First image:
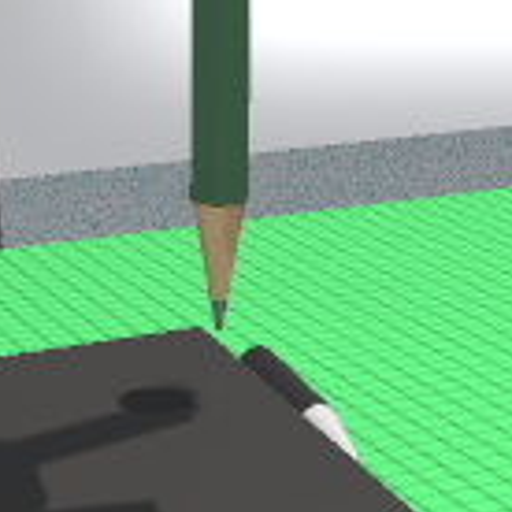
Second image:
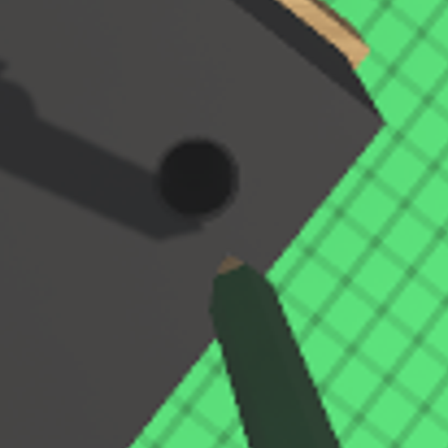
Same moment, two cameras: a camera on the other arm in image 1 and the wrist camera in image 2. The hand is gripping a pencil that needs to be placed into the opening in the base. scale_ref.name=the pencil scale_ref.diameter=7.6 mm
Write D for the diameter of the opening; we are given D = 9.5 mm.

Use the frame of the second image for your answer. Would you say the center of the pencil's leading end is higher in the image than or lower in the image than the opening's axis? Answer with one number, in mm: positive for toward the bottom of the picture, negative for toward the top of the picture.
7.2
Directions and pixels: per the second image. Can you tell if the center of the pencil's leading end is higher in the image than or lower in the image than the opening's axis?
Lower
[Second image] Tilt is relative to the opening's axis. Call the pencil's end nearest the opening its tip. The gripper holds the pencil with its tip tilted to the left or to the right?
The tip is tilted to the left.
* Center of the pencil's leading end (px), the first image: (218, 330)
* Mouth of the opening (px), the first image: (155, 396)
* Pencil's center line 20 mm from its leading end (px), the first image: (219, 172)
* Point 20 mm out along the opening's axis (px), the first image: (150, 244)
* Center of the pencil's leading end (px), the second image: (226, 256)
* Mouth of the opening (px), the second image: (196, 179)
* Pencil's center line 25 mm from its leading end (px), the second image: (248, 319)
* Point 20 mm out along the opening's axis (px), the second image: (199, 220)
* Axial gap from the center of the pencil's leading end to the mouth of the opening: 9.0 mm
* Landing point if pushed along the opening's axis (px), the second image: (224, 236)
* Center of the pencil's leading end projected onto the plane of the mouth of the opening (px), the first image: (219, 396)
